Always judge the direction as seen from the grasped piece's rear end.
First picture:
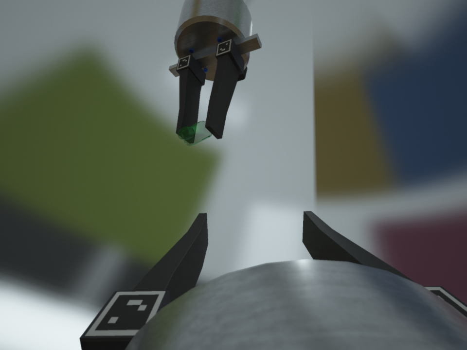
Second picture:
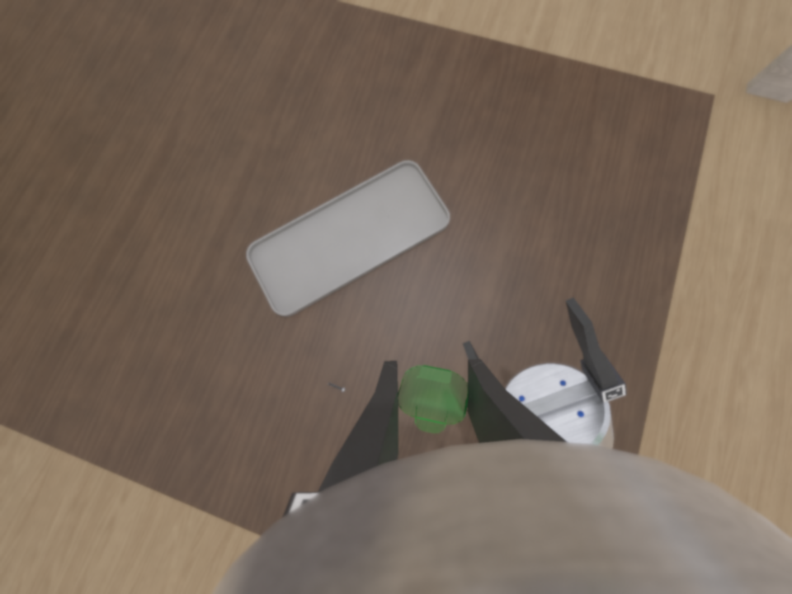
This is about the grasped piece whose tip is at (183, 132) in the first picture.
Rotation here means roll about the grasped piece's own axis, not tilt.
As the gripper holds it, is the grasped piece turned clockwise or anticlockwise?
Clockwise
